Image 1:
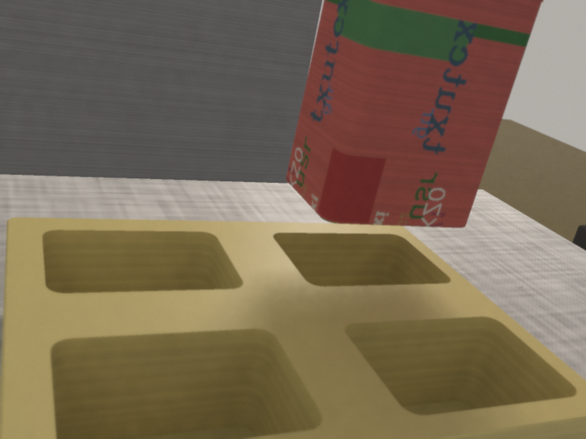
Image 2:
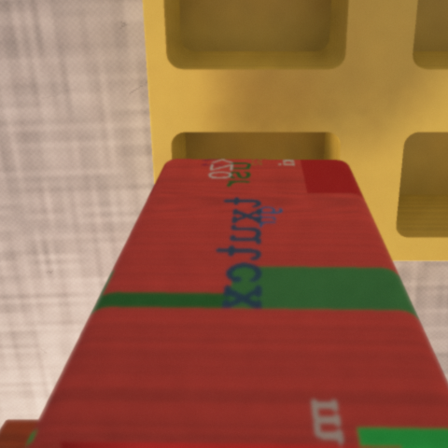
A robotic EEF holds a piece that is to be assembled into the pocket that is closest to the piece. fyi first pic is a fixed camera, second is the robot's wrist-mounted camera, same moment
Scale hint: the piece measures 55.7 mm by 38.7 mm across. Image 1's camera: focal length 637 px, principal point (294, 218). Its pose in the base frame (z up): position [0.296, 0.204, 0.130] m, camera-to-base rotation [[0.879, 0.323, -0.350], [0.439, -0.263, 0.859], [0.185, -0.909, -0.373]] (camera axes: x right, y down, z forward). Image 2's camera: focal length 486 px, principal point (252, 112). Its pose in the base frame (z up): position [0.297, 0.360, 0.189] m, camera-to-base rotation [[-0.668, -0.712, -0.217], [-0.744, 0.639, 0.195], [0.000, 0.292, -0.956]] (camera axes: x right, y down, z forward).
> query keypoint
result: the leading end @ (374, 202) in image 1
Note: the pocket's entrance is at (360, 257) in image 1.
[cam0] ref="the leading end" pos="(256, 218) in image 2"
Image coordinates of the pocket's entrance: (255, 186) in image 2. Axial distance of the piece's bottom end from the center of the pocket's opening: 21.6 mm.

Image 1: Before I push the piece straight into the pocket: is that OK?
Yes. It's lined up and straight, so push it straight in.
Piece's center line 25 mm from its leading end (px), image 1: (393, 133)
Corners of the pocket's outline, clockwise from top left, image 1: (269, 232), (399, 233), (456, 283), (310, 287)
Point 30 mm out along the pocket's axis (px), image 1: (380, 179)
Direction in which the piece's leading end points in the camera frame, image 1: [-0.20, 0.90, 0.38]
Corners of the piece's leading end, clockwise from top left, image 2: (161, 158), (352, 159), (345, 274), (167, 272)
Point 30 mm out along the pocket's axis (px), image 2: (256, 232)
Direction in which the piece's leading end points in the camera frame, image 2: [0.02, -0.28, 0.96]
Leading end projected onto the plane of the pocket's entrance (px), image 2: (255, 187)
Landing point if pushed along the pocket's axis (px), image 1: (360, 257)
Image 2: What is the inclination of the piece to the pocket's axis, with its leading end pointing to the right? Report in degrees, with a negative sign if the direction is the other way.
1
